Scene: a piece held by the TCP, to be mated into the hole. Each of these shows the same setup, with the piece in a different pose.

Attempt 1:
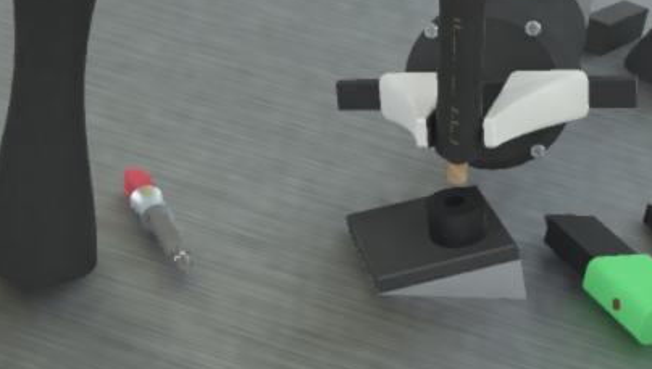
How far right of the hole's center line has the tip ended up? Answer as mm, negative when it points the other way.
2
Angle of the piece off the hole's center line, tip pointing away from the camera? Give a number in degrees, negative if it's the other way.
2
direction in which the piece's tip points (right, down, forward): [-0.01, 0.83, 0.56]

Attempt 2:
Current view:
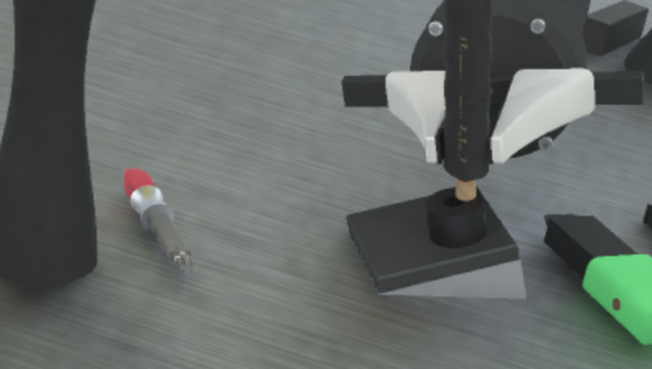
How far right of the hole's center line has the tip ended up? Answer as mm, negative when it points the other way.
4
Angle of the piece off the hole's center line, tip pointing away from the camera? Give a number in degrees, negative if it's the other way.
2
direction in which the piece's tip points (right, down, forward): [0.01, 0.83, 0.56]

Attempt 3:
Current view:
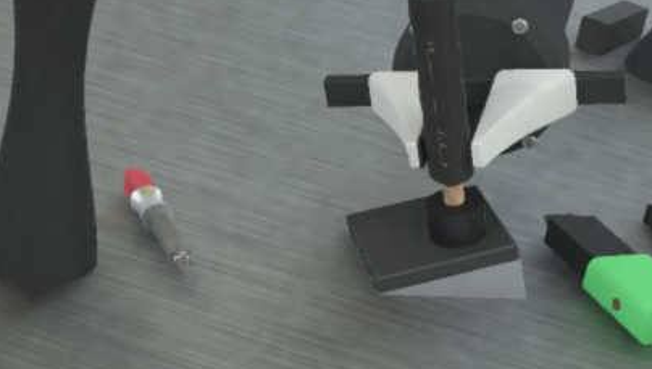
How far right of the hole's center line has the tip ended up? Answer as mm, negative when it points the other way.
0
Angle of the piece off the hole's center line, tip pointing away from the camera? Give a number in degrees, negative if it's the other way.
0
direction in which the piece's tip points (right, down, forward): [0.11, 0.84, 0.53]
